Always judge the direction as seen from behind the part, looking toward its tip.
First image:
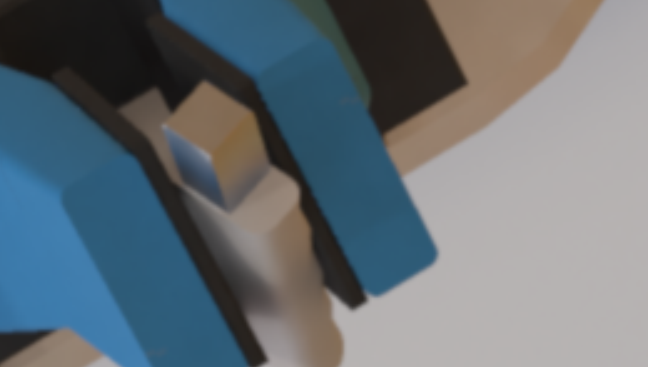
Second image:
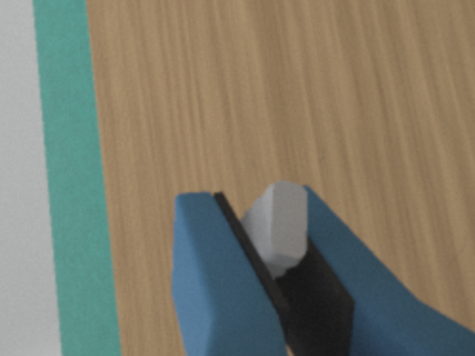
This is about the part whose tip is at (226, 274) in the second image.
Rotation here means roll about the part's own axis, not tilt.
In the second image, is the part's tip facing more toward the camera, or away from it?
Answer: Away

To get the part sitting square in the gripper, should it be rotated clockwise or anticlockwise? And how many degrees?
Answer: 19° anticlockwise
